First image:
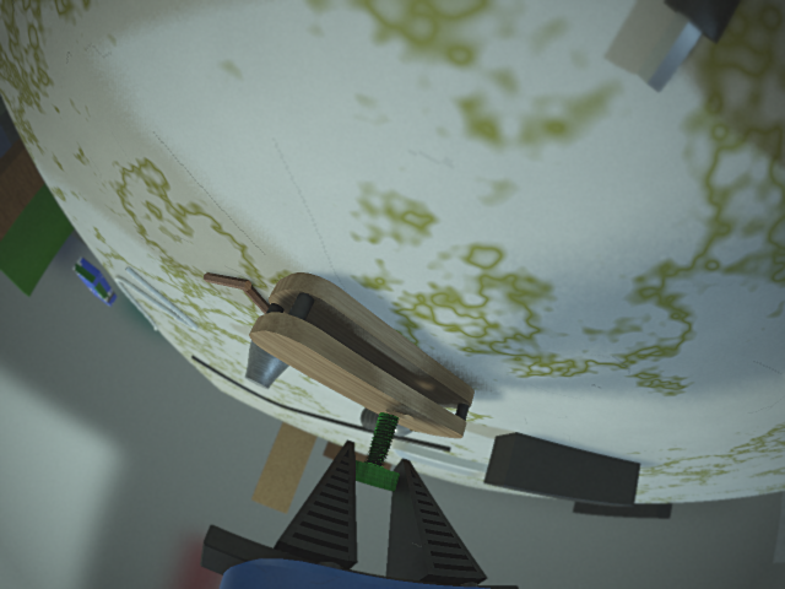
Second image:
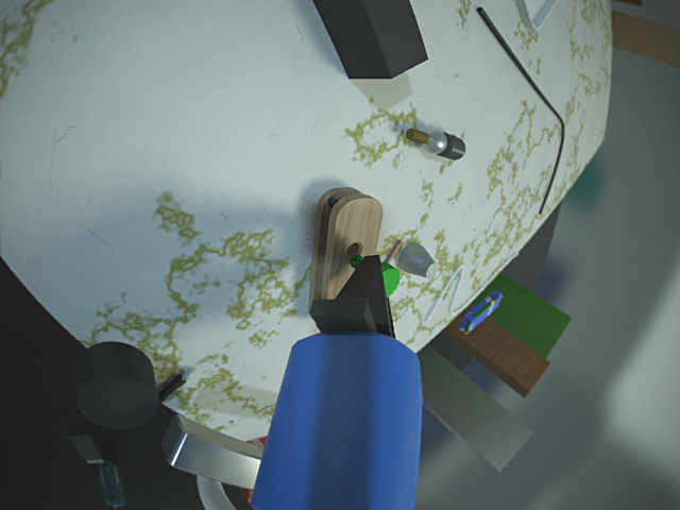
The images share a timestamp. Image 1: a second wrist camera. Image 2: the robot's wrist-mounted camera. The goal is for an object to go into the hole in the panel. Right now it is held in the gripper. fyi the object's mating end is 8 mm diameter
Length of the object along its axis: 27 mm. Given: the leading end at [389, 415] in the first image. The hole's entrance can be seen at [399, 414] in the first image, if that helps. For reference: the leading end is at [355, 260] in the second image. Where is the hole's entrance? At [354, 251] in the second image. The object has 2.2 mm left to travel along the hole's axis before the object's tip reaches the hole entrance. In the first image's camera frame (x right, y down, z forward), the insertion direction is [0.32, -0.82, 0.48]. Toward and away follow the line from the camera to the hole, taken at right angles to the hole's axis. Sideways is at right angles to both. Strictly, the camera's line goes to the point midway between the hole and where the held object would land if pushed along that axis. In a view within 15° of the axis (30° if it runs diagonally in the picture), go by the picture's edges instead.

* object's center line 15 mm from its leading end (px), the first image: [377, 454]
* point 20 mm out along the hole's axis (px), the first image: [382, 464]
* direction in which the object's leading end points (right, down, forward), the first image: [0.28, -0.82, 0.51]
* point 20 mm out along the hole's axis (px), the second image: [378, 268]
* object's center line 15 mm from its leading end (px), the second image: [371, 273]
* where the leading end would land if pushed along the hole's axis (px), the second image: [353, 258]
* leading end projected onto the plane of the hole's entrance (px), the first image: [391, 410]
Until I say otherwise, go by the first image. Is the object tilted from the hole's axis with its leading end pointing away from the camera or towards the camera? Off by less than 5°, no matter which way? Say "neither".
neither
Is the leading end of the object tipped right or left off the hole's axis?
left
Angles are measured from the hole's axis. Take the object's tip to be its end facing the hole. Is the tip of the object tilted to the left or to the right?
The tip is tilted to the left.
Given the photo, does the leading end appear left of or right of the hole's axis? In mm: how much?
3.4 mm left
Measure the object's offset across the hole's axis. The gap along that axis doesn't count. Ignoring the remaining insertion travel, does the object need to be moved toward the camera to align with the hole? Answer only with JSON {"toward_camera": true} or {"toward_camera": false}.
{"toward_camera": false}
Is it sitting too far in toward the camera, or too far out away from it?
Too far in toward the camera
